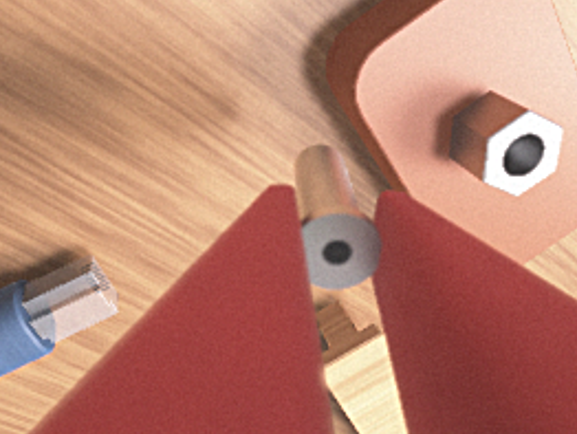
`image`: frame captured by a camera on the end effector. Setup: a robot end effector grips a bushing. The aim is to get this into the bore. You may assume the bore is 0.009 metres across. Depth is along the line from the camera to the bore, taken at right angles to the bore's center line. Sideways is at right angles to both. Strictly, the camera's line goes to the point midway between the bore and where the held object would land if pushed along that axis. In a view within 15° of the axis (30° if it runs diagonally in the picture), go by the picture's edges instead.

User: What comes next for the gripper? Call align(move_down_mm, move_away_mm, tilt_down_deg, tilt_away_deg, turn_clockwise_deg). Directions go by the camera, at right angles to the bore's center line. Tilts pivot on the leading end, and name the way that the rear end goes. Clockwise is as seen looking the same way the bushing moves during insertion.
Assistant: align(-23.5, 31.9, -9, 11, 0)

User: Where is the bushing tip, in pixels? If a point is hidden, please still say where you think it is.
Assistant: [319, 168]

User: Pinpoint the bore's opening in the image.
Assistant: [523, 155]

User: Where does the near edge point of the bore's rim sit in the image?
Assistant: [509, 142]

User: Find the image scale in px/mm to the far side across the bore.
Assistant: 4.2

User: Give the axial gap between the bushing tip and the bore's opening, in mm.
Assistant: 1.2

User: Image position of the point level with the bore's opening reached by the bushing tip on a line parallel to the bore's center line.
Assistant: [316, 165]

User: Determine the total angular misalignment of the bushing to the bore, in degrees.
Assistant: 14
